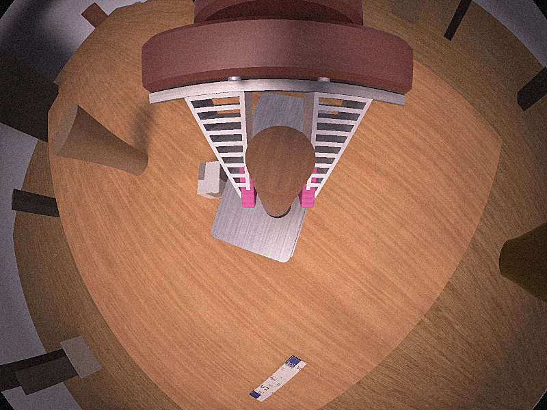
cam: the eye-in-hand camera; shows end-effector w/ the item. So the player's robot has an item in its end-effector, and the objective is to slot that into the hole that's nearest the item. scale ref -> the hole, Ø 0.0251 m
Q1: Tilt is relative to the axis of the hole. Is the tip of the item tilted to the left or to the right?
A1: The tip is tilted to the left.
